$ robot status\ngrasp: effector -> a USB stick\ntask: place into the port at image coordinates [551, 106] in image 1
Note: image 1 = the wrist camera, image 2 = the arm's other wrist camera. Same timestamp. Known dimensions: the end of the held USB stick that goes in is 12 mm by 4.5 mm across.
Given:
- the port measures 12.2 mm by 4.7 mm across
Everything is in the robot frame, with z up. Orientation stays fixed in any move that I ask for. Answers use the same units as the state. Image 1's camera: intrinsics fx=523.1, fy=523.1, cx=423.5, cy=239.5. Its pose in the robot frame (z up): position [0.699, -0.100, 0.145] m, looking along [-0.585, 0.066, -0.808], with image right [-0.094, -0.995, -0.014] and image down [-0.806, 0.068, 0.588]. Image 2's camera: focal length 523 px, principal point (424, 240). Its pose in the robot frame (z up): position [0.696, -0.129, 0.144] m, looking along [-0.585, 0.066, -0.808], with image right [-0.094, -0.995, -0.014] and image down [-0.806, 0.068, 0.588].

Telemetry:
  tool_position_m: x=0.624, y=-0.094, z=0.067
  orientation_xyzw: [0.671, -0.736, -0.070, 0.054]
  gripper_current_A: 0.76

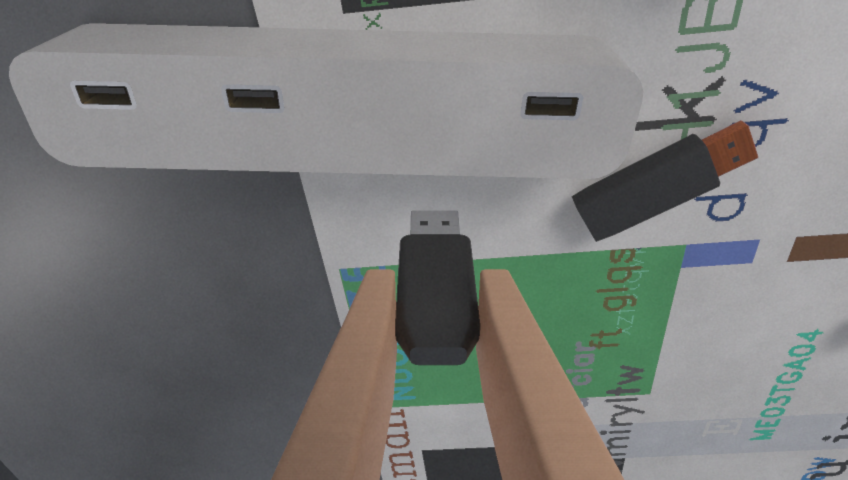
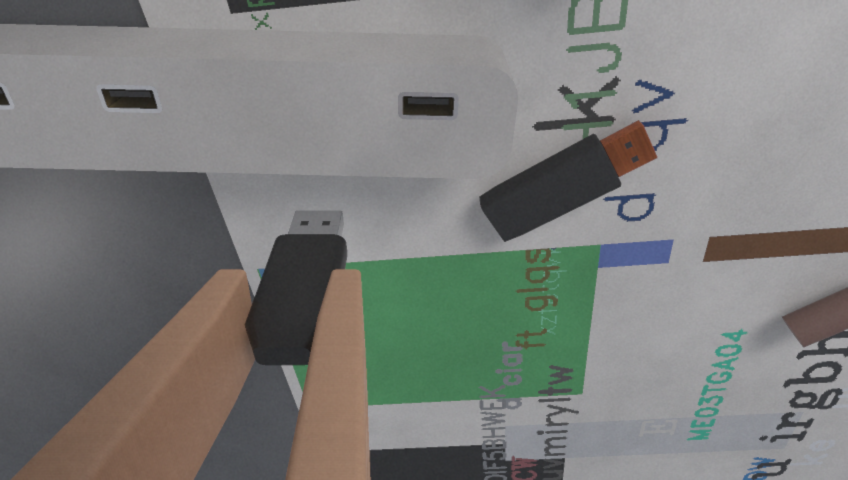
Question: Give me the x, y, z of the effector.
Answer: x=0.624, y=-0.094, z=0.067
